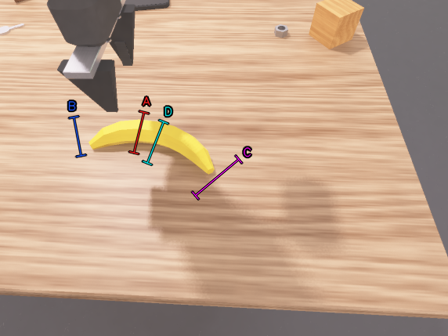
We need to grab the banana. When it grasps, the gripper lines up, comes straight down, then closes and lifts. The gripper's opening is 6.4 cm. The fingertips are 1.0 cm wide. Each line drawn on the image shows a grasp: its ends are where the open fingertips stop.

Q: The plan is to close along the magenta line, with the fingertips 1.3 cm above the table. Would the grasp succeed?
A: No.
